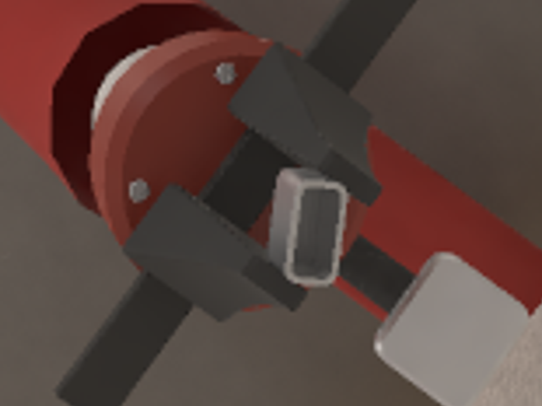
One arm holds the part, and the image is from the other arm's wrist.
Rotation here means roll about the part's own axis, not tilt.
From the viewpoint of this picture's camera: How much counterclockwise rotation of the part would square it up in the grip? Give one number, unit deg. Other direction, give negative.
-30
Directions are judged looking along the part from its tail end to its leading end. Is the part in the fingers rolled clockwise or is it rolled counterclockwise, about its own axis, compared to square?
Clockwise
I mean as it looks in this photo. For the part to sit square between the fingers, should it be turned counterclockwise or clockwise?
Clockwise
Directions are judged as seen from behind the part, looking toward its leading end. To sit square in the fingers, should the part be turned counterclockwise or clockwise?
Counterclockwise
